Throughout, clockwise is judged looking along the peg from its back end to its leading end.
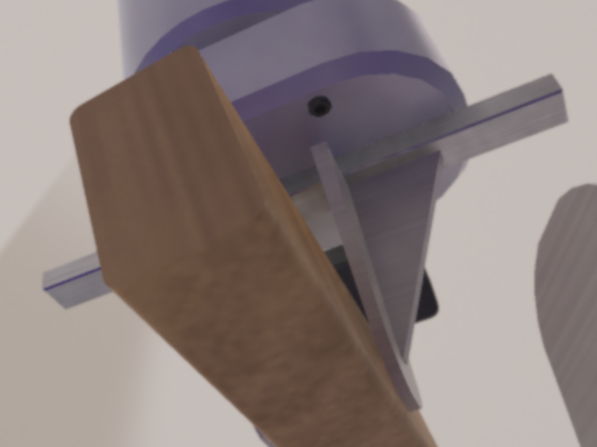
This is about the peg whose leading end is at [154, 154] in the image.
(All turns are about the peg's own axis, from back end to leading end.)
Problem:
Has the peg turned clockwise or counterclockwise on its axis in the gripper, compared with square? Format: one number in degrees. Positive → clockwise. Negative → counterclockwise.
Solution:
8
